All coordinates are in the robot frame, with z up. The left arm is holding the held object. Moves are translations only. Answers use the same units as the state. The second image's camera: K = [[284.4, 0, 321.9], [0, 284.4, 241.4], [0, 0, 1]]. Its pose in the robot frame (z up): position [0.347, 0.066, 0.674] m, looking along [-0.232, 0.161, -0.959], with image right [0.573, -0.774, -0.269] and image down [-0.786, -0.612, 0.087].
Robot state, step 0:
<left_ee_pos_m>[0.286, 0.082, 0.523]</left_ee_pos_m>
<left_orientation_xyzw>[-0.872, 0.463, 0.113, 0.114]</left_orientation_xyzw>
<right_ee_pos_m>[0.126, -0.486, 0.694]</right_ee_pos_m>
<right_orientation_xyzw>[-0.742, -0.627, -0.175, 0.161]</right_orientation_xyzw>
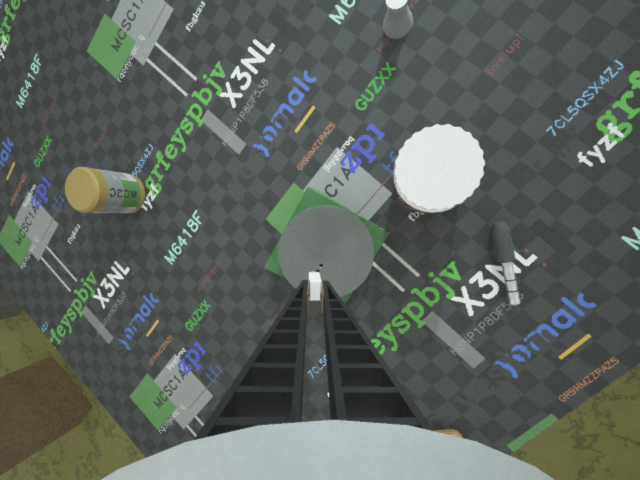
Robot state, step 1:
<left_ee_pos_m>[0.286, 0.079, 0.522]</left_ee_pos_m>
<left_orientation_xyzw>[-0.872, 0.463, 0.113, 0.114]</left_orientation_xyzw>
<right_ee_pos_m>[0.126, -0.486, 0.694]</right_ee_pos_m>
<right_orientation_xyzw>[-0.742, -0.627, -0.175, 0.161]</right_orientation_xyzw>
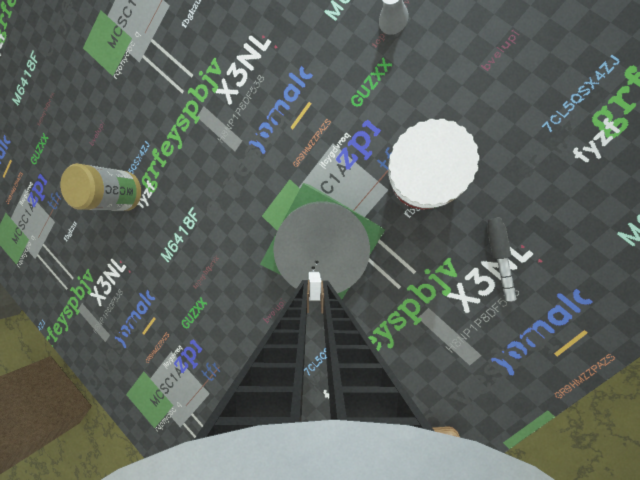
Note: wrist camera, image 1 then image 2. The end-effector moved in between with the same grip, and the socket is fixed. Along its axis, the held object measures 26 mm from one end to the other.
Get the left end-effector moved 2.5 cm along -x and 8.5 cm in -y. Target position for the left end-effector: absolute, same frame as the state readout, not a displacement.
[0.261, -0.006, 0.522]
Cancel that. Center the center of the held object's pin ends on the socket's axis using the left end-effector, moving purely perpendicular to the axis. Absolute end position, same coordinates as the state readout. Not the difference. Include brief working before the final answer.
Now at [0.286, 0.079, 0.522]
Move by [0.000, -0.001, 0.000]
x: 0.286 + 0.000 = 0.286
y: 0.079 - 0.001 = 0.078
z: 0.522 + 0.000 = 0.522
So: [0.286, 0.078, 0.522]
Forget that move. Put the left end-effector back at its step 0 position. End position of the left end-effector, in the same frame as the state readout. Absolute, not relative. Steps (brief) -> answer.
Now at [0.286, 0.079, 0.522]
Move by [0.000, 0.003, 0.001]
x: 0.286 + 0.000 = 0.286
y: 0.079 + 0.003 = 0.082
z: 0.522 + 0.001 = 0.523
So: [0.286, 0.082, 0.523]
